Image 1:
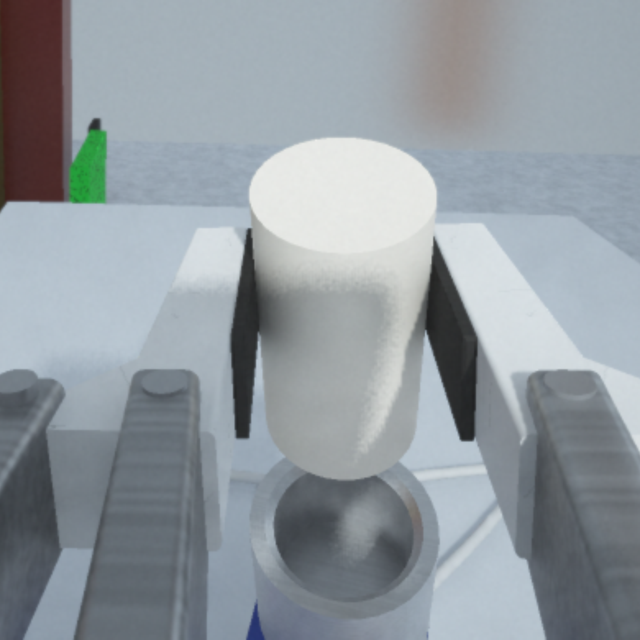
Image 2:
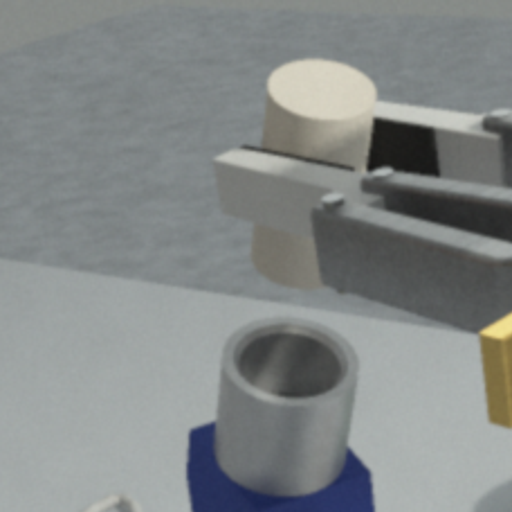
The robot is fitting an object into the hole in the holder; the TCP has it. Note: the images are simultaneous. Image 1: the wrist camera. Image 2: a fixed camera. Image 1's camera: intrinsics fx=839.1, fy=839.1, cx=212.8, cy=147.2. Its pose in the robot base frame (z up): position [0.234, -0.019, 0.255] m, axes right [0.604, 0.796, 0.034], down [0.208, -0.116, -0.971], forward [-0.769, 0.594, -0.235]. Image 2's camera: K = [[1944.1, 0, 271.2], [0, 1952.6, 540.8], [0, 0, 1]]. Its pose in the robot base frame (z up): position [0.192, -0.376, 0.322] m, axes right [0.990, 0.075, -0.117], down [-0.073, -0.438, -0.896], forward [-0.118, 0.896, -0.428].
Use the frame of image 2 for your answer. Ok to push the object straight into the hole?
Yes. It's lined up and straight, so push it straight in.
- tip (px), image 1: (340,412)
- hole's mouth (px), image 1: (342,522)
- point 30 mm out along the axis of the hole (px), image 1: (343,421)
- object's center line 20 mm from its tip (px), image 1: (340,329)
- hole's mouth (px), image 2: (290,360)
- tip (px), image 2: (301,258)
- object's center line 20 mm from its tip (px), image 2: (309,188)
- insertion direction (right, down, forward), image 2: [-0.09, 0.71, 0.70]
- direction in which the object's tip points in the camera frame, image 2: [-0.09, 0.71, 0.70]
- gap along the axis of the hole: 32 mm
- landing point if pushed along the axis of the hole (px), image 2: (288,361)
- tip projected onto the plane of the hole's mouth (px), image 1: (339,521)
